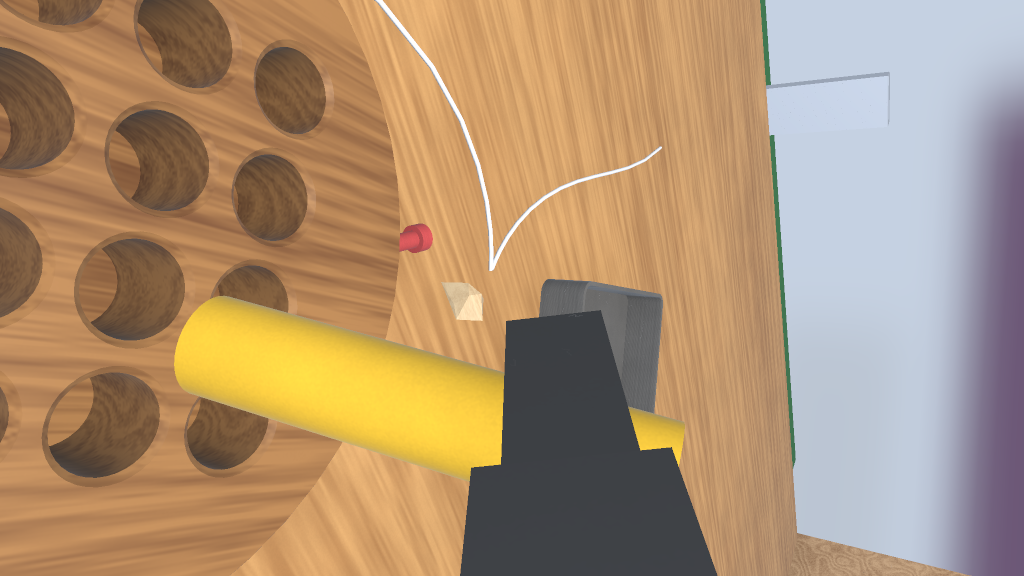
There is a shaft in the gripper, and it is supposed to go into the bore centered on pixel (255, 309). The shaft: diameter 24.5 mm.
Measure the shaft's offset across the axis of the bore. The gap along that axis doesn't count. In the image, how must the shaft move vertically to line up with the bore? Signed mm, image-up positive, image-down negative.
+10.7 mm

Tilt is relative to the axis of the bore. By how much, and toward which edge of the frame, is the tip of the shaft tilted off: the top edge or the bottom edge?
7° toward the top edge

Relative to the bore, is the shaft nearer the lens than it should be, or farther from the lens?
Nearer

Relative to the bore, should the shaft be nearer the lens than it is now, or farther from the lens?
Farther

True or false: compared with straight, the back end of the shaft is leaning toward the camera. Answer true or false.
false

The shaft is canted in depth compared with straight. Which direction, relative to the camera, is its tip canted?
Toward the camera
